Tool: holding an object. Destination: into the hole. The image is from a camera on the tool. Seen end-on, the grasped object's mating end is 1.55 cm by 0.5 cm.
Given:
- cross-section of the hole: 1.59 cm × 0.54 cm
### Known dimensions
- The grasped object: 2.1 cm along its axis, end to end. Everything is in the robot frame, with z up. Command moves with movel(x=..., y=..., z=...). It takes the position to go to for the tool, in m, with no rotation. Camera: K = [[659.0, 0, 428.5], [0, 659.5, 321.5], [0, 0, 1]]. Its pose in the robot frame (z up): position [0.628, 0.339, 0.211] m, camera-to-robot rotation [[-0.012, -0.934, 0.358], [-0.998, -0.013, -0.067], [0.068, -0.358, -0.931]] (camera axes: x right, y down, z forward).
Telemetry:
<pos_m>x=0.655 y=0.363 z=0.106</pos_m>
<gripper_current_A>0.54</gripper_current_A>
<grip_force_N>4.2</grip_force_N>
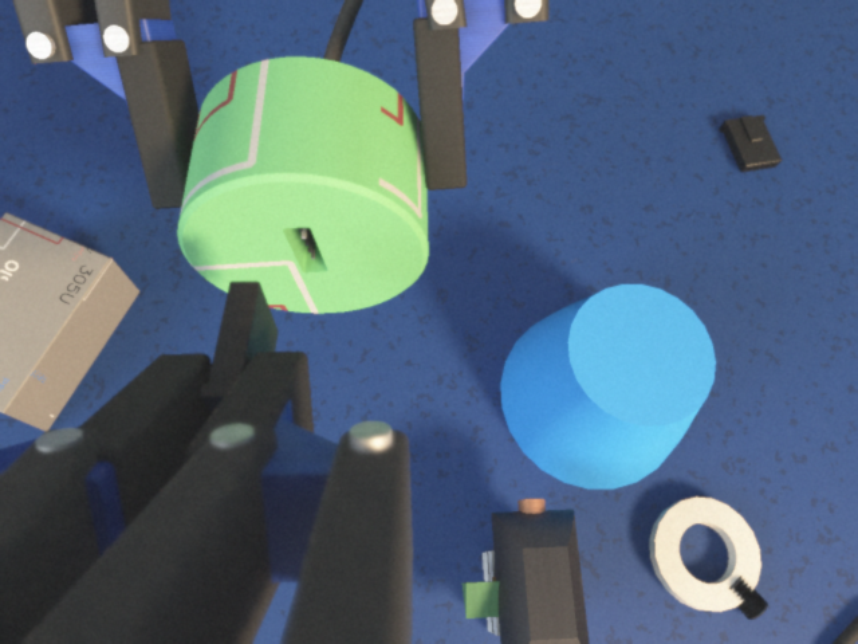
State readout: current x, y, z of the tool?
x=0.655 y=0.363 z=0.106
